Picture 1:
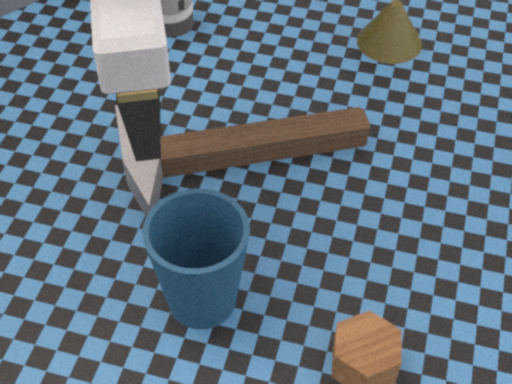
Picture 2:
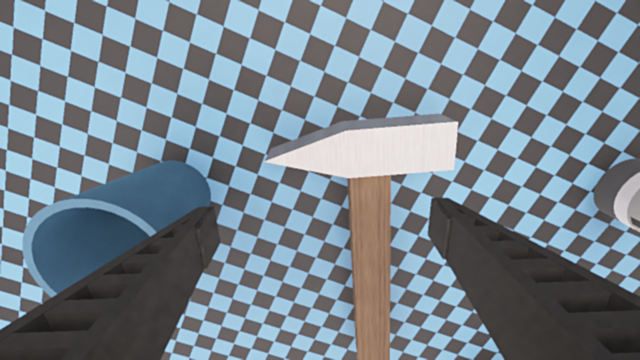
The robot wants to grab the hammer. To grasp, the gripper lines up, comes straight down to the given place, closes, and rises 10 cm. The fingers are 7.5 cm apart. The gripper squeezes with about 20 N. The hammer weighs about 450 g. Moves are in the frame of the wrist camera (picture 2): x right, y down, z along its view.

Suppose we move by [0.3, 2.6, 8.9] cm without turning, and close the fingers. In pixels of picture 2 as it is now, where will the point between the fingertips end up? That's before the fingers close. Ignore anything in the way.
[325, 241]

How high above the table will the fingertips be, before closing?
1.0 cm

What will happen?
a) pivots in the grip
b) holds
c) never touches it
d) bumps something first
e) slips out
d
